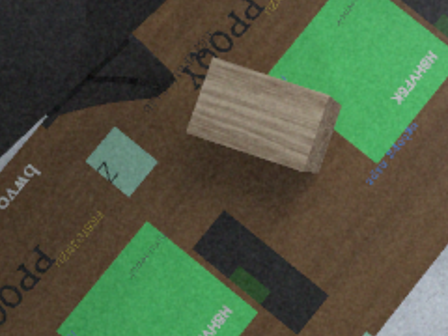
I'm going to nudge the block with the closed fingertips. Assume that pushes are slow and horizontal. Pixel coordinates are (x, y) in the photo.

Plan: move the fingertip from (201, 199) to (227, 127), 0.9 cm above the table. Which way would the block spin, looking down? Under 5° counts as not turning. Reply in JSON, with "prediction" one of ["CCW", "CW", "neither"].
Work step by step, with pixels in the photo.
In the photo, it goes mostly up.
The center of mass is at (269, 118). Projected to the push's height, it's at (275, 120).
The push's line passes left of the center of mass.
Pushing up, left of the center of mass, turns it clockwise.
Answer: {"prediction": "CW"}
